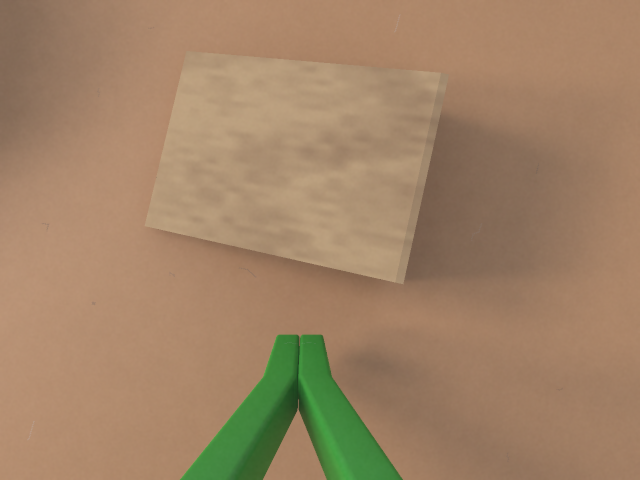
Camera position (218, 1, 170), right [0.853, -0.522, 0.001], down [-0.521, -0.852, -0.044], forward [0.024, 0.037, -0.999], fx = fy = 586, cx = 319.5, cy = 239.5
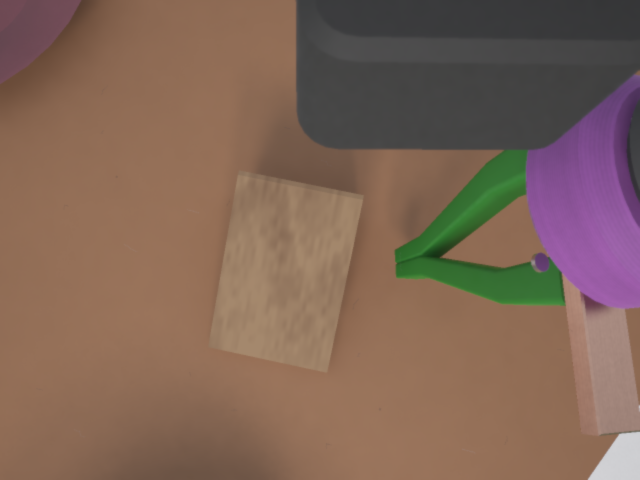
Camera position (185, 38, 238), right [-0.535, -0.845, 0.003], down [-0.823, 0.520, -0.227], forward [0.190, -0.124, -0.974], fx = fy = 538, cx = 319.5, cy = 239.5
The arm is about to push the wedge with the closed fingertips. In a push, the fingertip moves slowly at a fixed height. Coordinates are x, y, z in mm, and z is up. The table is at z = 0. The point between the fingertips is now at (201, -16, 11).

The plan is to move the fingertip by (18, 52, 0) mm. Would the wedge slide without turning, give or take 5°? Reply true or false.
false

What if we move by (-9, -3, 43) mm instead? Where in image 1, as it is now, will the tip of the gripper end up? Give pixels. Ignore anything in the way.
(261, 421)
